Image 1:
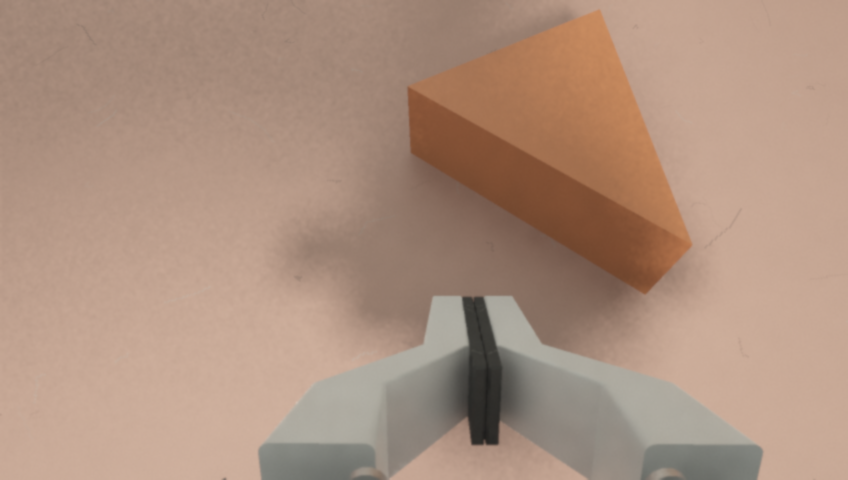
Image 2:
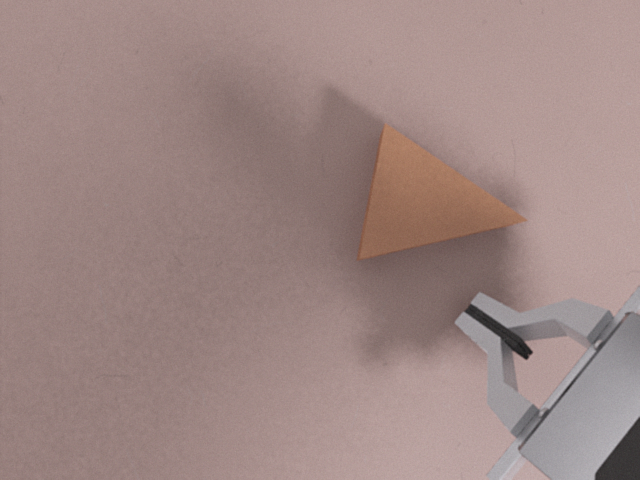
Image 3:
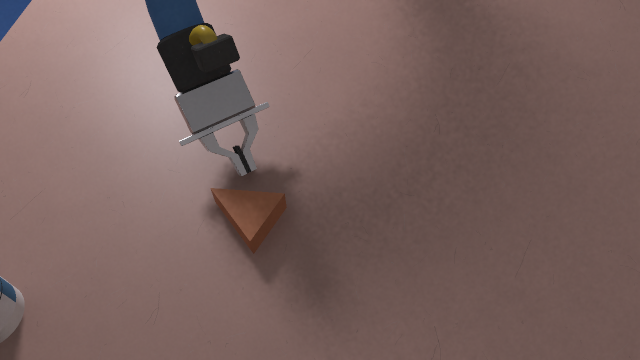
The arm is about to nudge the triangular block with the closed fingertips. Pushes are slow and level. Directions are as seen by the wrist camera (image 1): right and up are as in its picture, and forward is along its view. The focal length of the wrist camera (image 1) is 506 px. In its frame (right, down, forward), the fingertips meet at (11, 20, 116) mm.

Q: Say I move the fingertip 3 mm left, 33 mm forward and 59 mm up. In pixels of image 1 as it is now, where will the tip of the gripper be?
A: (450, 108)

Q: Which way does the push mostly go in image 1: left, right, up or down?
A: up

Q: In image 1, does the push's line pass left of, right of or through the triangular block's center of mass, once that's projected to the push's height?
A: Left of it

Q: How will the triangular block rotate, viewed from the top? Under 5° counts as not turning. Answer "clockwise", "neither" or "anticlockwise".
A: clockwise
